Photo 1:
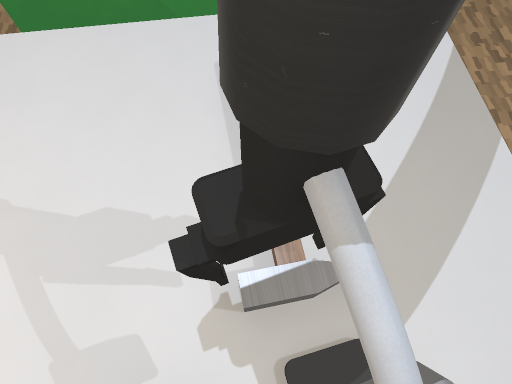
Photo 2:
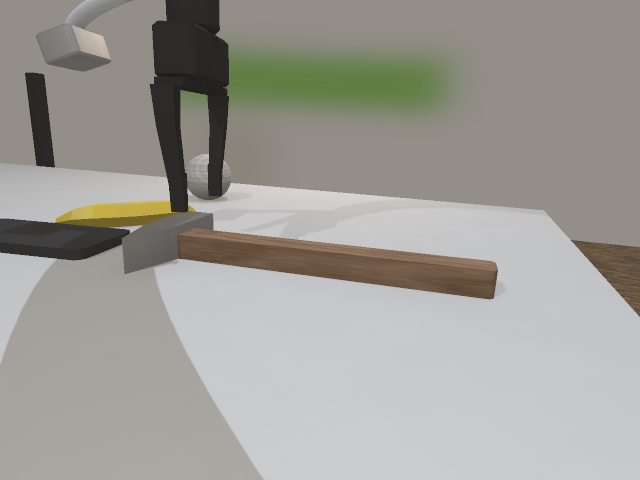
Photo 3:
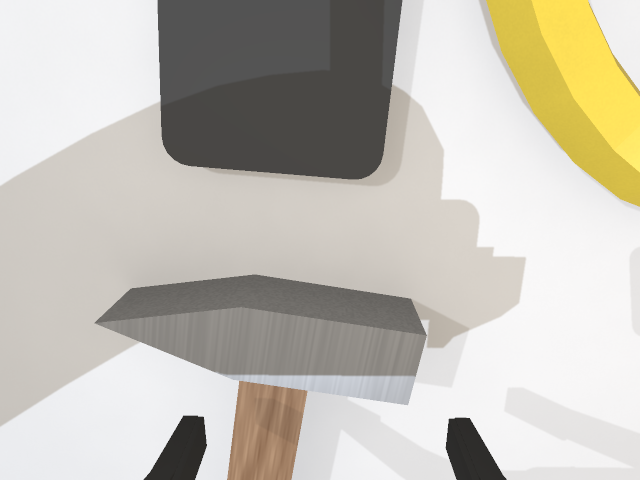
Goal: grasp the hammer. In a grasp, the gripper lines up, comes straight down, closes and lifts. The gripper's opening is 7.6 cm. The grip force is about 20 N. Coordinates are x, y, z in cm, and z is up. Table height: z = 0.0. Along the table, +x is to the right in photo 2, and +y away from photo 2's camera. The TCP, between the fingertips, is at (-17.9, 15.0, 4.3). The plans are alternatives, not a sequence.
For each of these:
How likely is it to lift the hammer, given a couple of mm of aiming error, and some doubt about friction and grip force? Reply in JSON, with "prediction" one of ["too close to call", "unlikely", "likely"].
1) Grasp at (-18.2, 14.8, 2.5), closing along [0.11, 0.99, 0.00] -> {"prediction": "unlikely"}
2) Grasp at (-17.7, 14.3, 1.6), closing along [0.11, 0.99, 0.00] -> {"prediction": "likely"}
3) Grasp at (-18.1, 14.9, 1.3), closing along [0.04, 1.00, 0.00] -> {"prediction": "likely"}
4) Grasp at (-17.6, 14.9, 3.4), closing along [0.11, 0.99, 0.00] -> {"prediction": "unlikely"}
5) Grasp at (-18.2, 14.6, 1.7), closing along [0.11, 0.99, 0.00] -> {"prediction": "likely"}
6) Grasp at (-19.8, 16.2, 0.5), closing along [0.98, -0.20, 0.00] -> {"prediction": "likely"}
